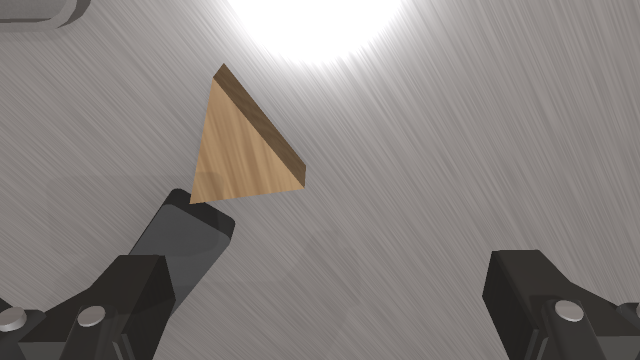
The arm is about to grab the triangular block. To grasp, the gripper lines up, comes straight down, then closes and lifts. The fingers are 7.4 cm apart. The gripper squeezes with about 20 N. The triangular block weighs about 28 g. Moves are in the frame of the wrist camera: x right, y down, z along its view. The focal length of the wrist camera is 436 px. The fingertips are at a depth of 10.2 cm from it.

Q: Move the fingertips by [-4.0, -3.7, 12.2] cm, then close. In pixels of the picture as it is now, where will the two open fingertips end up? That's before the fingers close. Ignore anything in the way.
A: [174, 152] and [318, 150]

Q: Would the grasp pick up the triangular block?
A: Yes

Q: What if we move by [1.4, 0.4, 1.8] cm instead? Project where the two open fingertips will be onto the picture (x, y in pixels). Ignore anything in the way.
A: [244, 278] and [513, 274]

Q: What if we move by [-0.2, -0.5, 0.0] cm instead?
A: [162, 256] and [477, 252]

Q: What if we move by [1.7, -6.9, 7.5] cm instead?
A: [275, 66] and [457, 63]

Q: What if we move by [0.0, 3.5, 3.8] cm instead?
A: [211, 358] and [441, 356]

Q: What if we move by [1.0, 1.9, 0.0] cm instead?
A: [214, 357] and [530, 354]

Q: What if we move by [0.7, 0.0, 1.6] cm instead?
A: [216, 264] and [489, 261]

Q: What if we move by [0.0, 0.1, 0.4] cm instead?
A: [176, 276] and [479, 272]

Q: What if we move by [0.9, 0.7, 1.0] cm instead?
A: [219, 297] and [508, 293]
